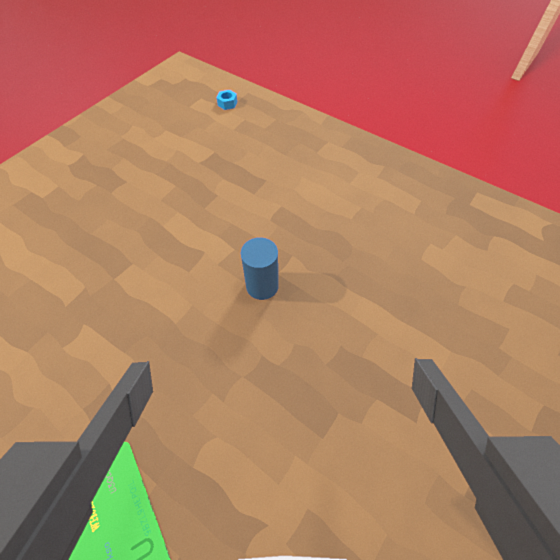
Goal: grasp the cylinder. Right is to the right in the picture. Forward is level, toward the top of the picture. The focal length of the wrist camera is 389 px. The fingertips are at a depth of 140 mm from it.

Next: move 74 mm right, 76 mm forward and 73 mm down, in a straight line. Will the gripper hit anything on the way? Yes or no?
No

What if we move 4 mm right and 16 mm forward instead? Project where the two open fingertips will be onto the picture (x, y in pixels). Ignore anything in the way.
(168, 334) and (415, 331)

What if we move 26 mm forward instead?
(162, 312) and (401, 309)

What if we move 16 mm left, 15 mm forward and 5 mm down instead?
(122, 342) and (362, 339)

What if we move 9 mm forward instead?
(155, 352) and (408, 349)
